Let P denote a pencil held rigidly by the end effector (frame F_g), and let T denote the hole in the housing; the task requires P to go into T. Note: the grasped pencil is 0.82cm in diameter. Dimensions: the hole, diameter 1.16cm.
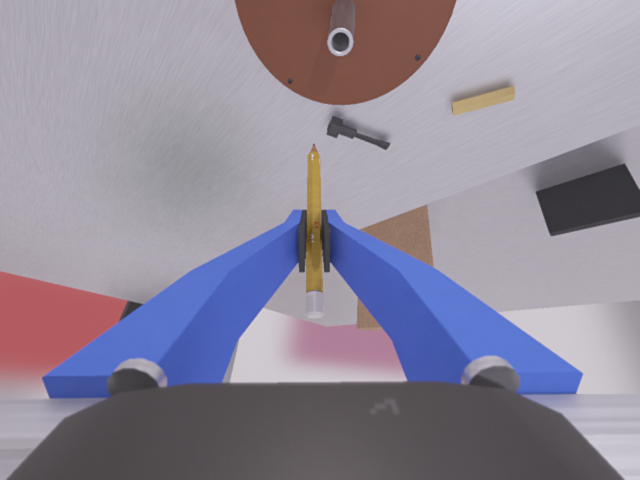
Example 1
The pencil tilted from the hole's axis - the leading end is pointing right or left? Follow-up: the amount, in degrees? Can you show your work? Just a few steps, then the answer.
Leading end at (313, 144)
50 mm back along its center line: (314, 207)
If it were straight, that would be at (304, 209)
The difference has a component of 9.5 px right
At about 1.83 px/mm, that's 9.5 / 1.83 = 5.2 mm
Its tail end leans asin(5.2 / 50) = 6° that way, so its leading end points left
So: 6° left
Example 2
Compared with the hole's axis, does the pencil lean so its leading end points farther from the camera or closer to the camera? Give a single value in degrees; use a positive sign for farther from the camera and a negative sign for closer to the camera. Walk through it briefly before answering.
If it were straight, the pencil would be seen about 44° from end-on
It's seen about 41° from end-on
Its tail end leans 44 - 41 = 3° closer to the camera, so its leading end points farther from the camera
So: 3
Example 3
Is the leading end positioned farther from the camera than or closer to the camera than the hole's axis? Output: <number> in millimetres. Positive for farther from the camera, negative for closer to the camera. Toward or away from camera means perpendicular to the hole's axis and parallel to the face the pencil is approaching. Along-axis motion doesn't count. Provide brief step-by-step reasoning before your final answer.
Leading end at (313, 144), hole at (340, 43)
Gap along the axis ≈ 63.5 mm
Pushed straight in, it lands at (322, 82)
Its miss has a component of 41.3 px farther from the camera
Scale that way ≈ 1.47 px/mm
Offset = 41.3 / 1.47 = 28.1 mm
So: 28.1
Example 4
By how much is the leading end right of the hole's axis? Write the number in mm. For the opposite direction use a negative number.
-8.5
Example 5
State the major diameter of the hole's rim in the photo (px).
20
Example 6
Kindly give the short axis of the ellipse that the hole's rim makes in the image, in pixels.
18
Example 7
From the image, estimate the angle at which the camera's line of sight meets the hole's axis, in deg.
27
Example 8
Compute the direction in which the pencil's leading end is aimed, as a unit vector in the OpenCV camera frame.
[-0.01, -0.86, 0.50]
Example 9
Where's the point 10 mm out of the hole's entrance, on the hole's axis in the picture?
(339, 51)
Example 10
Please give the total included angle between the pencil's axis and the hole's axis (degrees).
7
